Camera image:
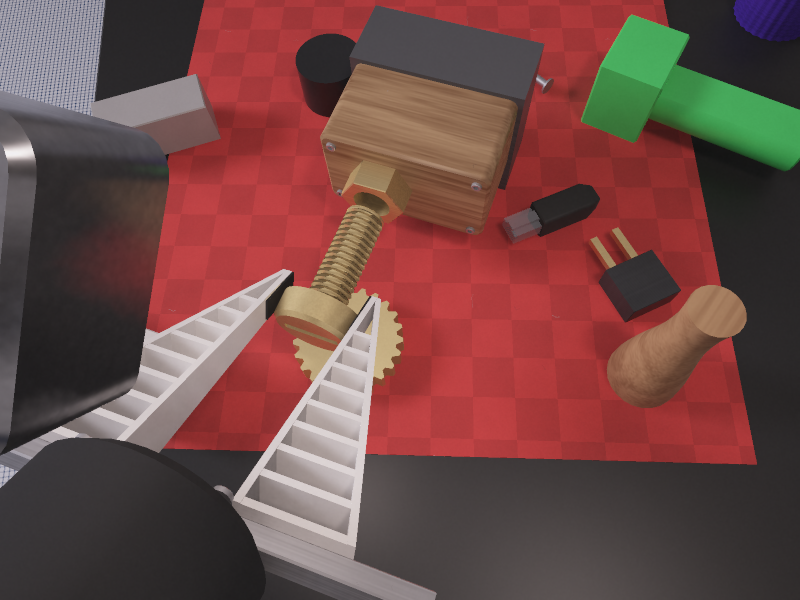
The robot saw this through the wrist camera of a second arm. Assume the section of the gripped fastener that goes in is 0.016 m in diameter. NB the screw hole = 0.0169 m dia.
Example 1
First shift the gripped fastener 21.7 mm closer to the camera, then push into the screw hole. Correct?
Not yet. That move goes the wrong way. Move the gripped fastener 21.7 mm farther from the camera. Then guide it straight in.
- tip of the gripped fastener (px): (366, 216)
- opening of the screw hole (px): (371, 204)
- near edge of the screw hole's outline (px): (375, 195)
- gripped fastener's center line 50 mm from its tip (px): (313, 328)
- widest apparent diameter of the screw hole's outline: 39 px
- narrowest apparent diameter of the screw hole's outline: 19 px
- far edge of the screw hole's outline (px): (367, 212)
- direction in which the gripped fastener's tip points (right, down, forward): [0.36, -0.86, 0.36]
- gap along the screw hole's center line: 18.1 mm
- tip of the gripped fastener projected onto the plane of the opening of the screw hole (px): (382, 180)
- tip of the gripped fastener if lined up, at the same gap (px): (356, 238)
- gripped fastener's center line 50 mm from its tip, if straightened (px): (316, 329)
